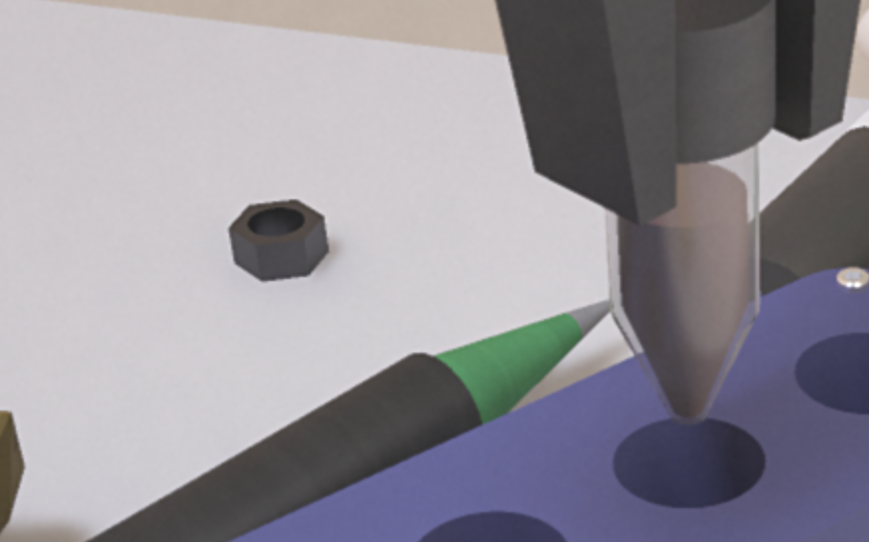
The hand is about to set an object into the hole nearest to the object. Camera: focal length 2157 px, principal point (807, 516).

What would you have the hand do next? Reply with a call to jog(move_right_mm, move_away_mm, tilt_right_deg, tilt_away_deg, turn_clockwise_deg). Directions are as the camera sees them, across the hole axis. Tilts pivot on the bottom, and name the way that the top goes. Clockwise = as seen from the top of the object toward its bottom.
jog(0.0, 0.0, 0, 0, 0)
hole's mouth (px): (689, 461)
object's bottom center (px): (688, 414)
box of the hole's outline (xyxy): [612, 416, 765, 508]
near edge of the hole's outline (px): (690, 508)
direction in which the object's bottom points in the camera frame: [-0.01, 0.78, 0.62]
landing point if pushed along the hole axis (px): (689, 461)
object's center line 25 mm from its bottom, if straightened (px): (683, 226)
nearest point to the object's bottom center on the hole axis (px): (688, 414)
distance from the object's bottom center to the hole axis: 0 mm
